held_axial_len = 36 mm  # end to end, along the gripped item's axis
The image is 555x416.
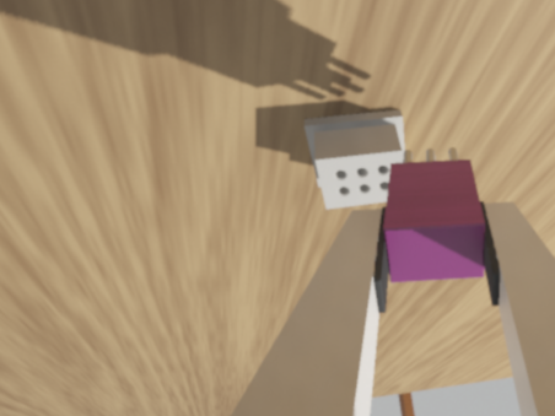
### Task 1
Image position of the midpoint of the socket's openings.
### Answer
[363, 181]
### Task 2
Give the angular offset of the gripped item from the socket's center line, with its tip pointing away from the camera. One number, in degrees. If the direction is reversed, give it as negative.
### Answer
12
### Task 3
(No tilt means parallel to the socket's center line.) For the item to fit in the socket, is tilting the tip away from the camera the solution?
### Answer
No
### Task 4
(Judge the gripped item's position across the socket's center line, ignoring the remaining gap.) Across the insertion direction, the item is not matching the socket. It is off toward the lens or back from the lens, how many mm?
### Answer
Toward the lens, 6.4 mm.
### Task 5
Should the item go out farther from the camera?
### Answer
Yes
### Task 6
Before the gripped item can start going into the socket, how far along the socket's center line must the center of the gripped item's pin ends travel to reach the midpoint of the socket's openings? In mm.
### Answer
6.9 mm
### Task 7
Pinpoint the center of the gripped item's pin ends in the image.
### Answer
[430, 162]
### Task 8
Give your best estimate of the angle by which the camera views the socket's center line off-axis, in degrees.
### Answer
38
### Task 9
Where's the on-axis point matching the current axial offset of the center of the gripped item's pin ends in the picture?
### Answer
[365, 198]
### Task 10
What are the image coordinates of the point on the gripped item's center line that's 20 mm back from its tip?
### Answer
[433, 206]
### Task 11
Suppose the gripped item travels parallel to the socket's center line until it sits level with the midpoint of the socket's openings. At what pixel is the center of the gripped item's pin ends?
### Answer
[425, 145]
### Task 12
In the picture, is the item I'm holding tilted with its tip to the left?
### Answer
No
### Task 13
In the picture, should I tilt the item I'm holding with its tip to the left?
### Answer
Yes
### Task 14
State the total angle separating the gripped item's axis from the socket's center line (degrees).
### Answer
15
